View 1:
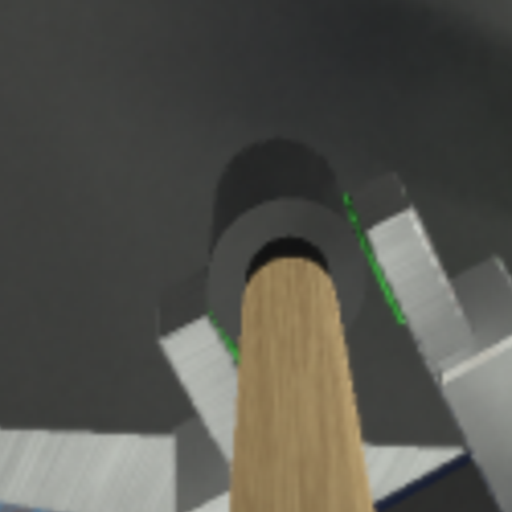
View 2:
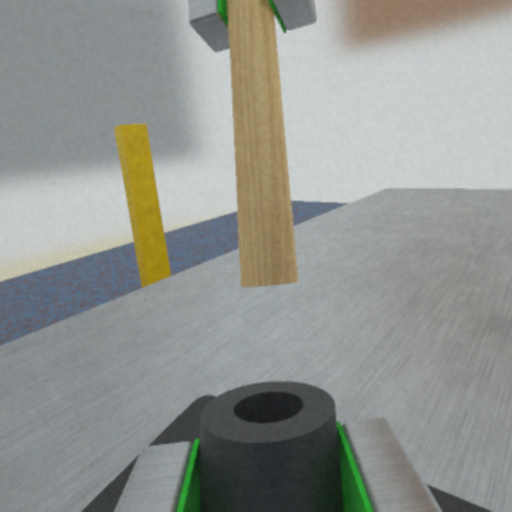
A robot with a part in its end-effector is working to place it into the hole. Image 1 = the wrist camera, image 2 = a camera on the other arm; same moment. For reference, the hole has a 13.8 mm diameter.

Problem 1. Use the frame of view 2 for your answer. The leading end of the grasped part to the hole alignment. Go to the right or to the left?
Left
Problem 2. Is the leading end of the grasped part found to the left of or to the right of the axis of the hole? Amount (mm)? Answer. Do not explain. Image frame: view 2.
Right, 1 mm
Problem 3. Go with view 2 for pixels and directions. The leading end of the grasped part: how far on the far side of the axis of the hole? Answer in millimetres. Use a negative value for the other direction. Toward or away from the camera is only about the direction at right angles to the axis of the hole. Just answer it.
5
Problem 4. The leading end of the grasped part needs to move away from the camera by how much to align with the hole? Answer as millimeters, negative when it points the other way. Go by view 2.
-5
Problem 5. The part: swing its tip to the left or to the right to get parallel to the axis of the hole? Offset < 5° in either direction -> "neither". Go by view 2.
neither
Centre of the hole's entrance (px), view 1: (287, 279)
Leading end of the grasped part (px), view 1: (289, 305)
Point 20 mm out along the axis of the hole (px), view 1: (294, 333)
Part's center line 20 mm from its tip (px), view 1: (293, 374)
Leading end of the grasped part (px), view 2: (269, 283)
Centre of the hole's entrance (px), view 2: (268, 405)
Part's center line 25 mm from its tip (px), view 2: (262, 177)
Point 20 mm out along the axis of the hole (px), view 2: (264, 297)
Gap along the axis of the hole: 22 mm
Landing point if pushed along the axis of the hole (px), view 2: (274, 395)
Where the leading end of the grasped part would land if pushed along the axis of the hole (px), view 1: (282, 249)
